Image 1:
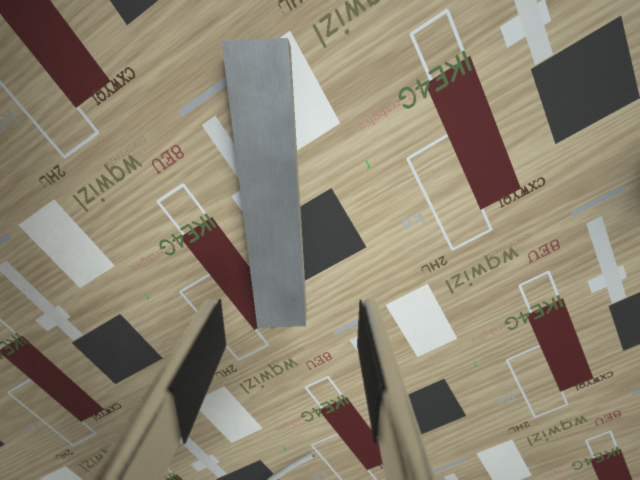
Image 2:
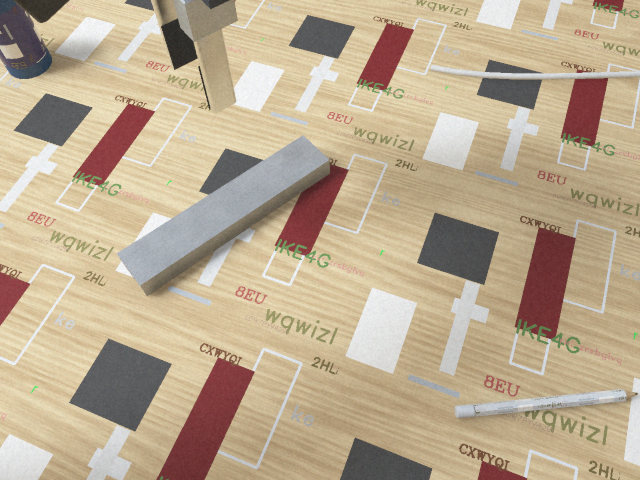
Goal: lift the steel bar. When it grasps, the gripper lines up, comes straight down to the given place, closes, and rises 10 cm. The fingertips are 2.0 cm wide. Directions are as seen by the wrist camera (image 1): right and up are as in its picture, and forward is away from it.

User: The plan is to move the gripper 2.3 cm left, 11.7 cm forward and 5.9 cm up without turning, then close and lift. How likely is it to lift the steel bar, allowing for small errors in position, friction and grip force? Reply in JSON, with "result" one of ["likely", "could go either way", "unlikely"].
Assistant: {"result": "likely"}

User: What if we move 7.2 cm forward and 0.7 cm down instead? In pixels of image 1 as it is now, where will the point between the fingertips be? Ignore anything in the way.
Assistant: (302, 303)

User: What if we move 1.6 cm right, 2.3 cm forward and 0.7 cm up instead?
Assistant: (332, 294)

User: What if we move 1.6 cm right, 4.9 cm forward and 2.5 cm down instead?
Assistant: (329, 345)

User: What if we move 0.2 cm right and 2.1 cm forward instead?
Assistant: (300, 310)
